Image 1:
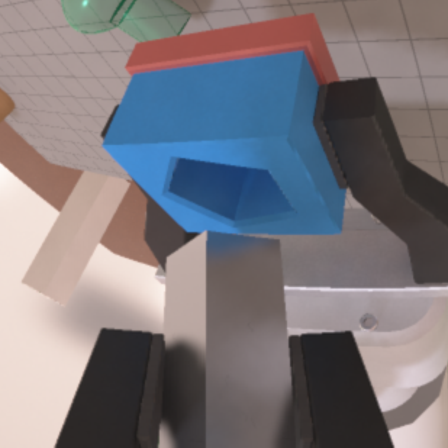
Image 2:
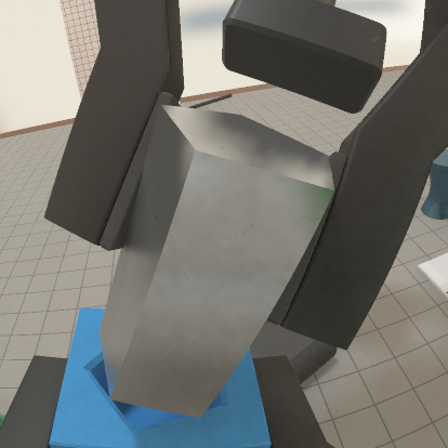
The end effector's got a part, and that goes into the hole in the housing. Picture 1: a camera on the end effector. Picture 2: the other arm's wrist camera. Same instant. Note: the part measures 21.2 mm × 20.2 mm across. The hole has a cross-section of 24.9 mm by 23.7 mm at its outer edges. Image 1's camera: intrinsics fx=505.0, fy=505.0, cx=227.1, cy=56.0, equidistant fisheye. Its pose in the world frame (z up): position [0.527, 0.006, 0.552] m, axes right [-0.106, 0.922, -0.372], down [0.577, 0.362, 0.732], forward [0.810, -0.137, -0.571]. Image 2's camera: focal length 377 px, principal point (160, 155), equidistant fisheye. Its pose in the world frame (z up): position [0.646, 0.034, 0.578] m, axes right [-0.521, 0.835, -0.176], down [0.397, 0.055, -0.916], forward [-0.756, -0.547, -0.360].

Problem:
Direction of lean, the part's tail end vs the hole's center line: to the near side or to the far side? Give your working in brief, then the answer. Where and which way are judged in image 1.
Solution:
If it were straight, the part would be seen about 71° from end-on
It's seen about 64° from end-on
Its tail end leans 71 - 64 = 7° to the near side, so its tip points to the far side
So: near side
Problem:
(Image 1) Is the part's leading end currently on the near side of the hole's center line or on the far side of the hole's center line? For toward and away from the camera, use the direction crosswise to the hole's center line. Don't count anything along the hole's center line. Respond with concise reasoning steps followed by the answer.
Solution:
Image 1: tip at (227, 257), hole at (226, 196)
Image 2: tip at (161, 362), hole at (160, 370)
Let g be the gap along the axis, d the offset away from image 1's camera, and s the offset to the right in image 1
s ≈ 3.0 mm
In image 1 it looks 11.0 mm out along the axis: 0.9 g + 0.44 d - 0.01 s = 11.0
In image 2 it looks 1.2 mm out along the axis: 0.59 g - 0.7 d - 0.4 s = 1.2
Solving: g = 9.9 mm, d = 4.9 mm
So: far side
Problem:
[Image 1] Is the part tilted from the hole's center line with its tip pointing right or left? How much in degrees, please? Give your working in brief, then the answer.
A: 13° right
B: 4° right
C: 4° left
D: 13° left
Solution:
Tip at (227, 257)
30 mm back along its center line: (231, 419)
If it were straight, that would be at (186, 415)
The difference has a component of 42.6 px right
At about 6.28 px/mm, that's 42.6 / 6.28 = 6.8 mm
Its tail end leans asin(6.8 / 30) = 13° that way, so its tip points left
So: D
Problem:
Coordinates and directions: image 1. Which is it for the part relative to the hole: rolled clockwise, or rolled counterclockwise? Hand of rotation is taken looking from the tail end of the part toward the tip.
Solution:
clockwise
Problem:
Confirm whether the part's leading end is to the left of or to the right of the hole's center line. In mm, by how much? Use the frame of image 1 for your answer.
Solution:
right, 3.0 mm
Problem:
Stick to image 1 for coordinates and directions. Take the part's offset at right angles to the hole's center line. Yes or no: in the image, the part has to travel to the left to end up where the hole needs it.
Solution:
Yes
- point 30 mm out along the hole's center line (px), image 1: (184, 353)
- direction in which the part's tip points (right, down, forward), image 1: [-0.02, -0.66, 0.75]
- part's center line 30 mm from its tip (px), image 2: (230, 200)
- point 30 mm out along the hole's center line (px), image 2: (160, 238)
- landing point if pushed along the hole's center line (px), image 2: (161, 395)
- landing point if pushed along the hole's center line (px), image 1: (239, 210)
